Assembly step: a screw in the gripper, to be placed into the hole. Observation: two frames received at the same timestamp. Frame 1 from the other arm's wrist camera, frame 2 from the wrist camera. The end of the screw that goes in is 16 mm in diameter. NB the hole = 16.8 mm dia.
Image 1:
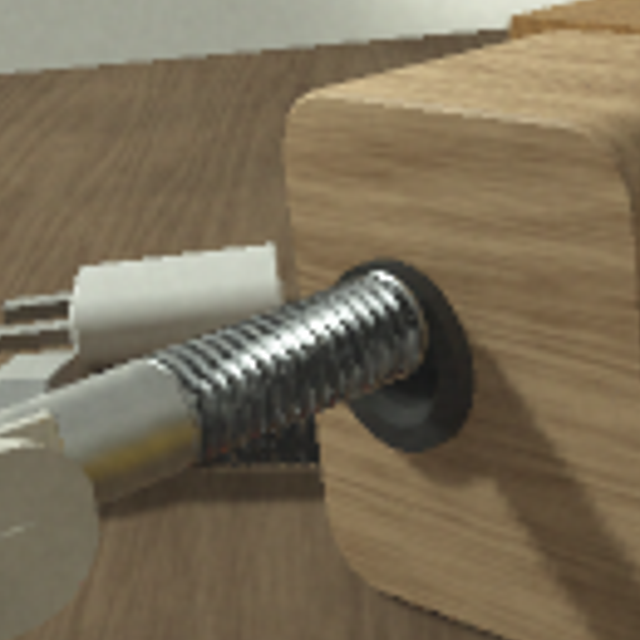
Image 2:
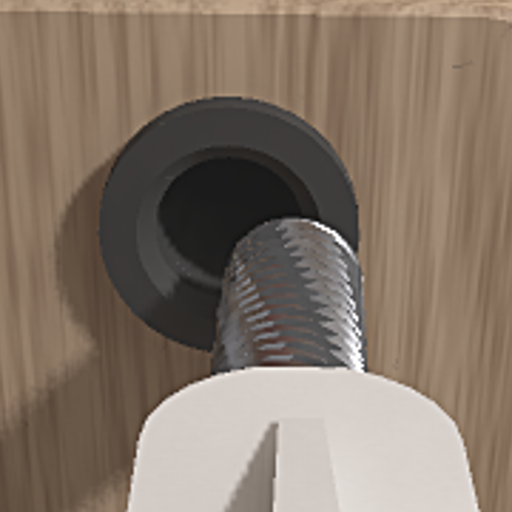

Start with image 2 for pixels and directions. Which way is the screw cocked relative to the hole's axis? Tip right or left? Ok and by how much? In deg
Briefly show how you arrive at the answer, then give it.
Tip at x=292, y=282
20 mm back along its center line: x=289, y=361
If it were straight, that would be at x=294, y=367
The difference has a component of 5.4 px left
At about 9.78 px/mm, that's 5.4 / 9.78 = 0.6 mm
Its tail end leans asin(0.6 / 20) = 2° that way, so its tip points right
So: Right, 2°
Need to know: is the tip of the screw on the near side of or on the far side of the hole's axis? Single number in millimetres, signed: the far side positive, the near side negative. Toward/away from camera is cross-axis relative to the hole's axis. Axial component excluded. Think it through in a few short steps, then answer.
Image 2: tip at x=292, y=282, hole at x=229, y=236
Image 1: tip at x=393, y=322, hole at x=389, y=359
Let g be the gap along the axis, d the offset away from image 2's camera, and s the offset to the right in image 2
s ≈ 7.2 mm
In image 2 it looks 4.5 mm out along the axis: 0.4 g + 0.91 d - 0.05 s = 4.5
In image 1 it looks -2.6 mm out along the axis: 0.79 g - 0.56 d - 0.25 s = -2.6
Solving: g = 2.1 mm, d = 4.4 mm
So: 4.4
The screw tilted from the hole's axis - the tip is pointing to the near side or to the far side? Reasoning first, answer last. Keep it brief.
If it were straight, the screw would be seen about 25° from end-on
It's seen about 23° from end-on
Its tail end leans 25 - 23 = 2° to the near side, so its tip points to the far side
So: Far side
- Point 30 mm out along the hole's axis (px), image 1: x=225, y=424
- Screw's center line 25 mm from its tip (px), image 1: x=253, y=378
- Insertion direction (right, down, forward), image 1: [0.66, -0.27, 0.70]
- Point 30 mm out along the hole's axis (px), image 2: x=222, y=365
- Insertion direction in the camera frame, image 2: [0.00, -0.61, 0.79]
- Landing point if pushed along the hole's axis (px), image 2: x=292, y=274
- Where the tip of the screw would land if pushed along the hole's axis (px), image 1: x=404, y=318
